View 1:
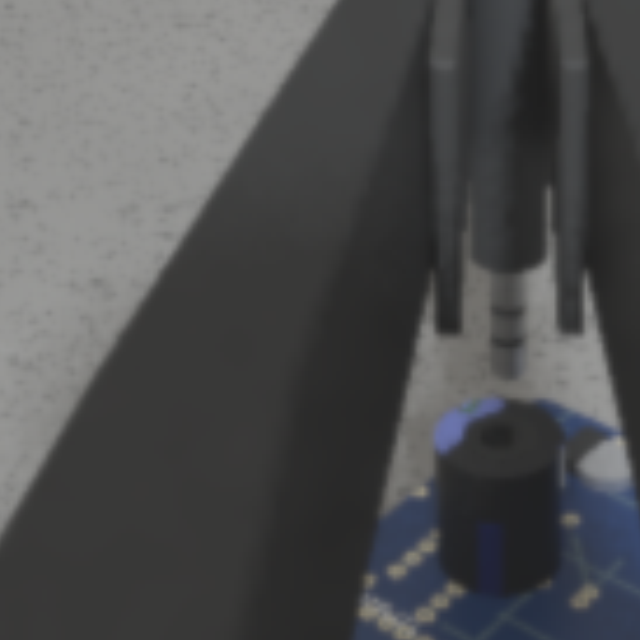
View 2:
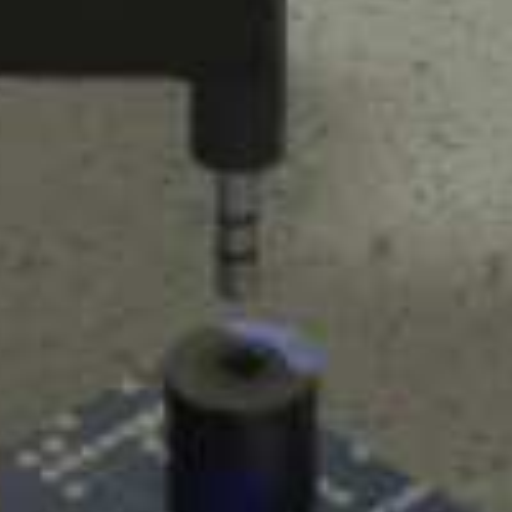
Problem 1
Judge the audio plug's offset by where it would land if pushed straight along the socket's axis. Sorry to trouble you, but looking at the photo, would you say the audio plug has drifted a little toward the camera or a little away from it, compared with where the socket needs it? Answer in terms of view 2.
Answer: toward
